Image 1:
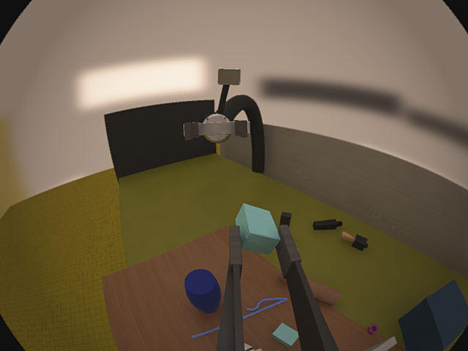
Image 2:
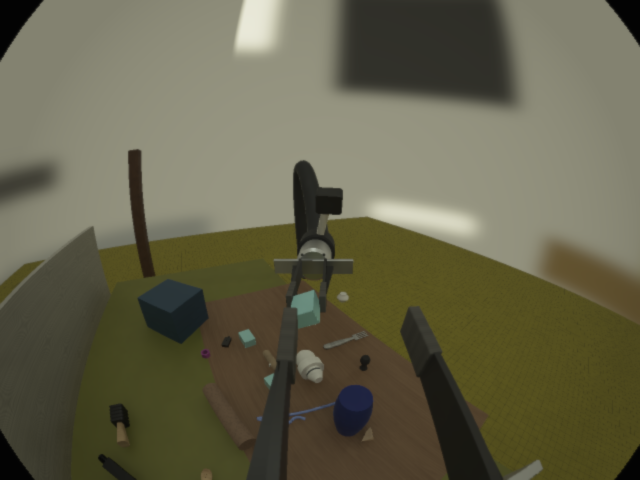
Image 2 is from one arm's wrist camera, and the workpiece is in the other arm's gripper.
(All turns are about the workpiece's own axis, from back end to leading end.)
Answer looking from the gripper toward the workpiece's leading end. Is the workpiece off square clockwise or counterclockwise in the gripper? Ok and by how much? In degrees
19.8° clockwise
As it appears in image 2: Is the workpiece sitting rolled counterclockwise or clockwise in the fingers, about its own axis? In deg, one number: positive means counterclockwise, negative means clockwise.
+19.8
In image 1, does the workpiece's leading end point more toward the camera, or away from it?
Away
